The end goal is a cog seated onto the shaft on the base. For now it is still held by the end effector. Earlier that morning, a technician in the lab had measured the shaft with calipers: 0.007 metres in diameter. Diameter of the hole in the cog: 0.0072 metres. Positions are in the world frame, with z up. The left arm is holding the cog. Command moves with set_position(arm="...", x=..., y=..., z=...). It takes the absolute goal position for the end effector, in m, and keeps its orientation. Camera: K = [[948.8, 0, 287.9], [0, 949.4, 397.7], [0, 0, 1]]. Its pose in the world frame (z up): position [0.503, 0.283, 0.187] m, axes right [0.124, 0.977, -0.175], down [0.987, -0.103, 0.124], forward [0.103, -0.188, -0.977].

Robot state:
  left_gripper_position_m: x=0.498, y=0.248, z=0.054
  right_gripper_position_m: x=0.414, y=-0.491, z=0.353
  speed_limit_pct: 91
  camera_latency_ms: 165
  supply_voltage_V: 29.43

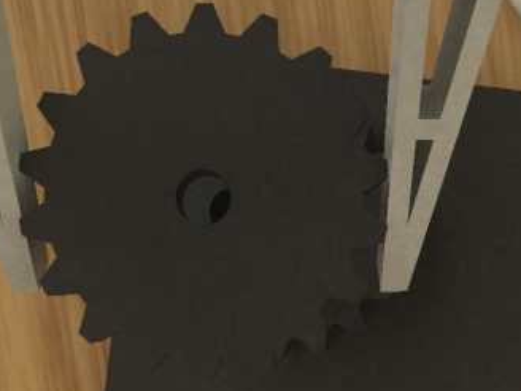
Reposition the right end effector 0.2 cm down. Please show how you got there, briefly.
Now at x=0.414, y=-0.491, z=0.353
Move by x=0.000, y=0.000, z=-0.002
x: 0.414 + 0.000 = 0.414
y: -0.491 + 0.000 = -0.491
z: 0.353 - 0.002 = 0.351
=> set_position(arm="right", x=0.414, y=-0.491, z=0.351)

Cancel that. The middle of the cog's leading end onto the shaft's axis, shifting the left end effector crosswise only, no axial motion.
set_position(arm="left", x=0.499, y=0.249, z=0.054)
